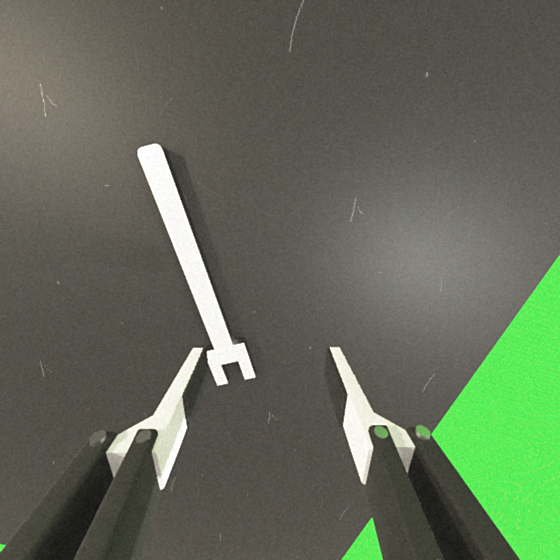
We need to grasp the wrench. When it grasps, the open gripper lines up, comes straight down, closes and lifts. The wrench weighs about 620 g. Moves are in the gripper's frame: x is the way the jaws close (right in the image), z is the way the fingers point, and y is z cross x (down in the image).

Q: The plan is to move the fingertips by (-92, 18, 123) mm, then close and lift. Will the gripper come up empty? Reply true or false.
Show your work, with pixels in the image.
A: Open fingertips: (152, 301) and (215, 301)
Their height above the table: 6 mm
Way in: a finger hits the wrench at (216, 311).
Answer: true

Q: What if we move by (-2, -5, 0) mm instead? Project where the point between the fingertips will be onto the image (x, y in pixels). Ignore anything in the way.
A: (263, 353)

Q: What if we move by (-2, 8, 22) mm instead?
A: (265, 349)
